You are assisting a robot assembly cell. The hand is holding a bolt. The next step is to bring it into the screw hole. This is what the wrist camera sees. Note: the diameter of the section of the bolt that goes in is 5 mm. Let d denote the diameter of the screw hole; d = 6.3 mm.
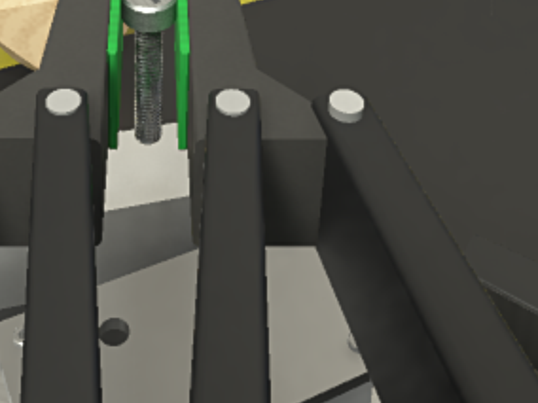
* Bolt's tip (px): (148, 135)
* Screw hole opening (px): (114, 331)
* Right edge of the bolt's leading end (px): (161, 135)
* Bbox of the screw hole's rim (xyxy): [98, 317, 129, 346]
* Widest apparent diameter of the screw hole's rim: 31 px
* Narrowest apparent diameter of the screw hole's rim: 29 px
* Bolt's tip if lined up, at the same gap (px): (112, 123)
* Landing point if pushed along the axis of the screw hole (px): (146, 346)
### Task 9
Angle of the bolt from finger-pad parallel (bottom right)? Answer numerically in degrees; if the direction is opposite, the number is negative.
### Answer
0
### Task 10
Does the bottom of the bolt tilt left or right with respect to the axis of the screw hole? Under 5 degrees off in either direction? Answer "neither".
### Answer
neither
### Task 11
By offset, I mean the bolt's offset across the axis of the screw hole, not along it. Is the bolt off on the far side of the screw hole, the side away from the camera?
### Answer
No
